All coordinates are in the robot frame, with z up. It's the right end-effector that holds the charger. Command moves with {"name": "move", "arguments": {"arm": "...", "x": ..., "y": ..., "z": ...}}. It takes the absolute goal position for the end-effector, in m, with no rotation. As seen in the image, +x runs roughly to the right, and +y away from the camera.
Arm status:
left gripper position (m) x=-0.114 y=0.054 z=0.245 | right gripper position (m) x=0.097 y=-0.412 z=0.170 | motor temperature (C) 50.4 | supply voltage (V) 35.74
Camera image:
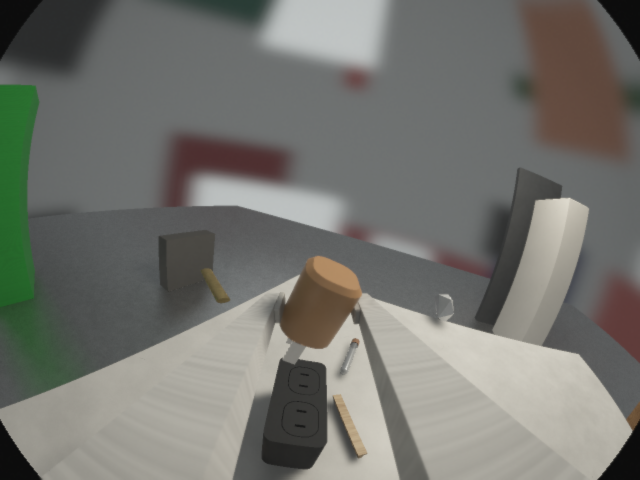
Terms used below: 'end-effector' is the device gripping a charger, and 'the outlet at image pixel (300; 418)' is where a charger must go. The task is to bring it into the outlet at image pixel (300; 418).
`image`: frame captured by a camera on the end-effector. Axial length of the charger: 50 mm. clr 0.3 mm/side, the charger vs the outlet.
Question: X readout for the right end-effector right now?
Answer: 0.097
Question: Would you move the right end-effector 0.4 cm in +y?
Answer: {"name": "move", "arguments": {"arm": "right", "x": 0.097, "y": -0.408, "z": 0.170}}
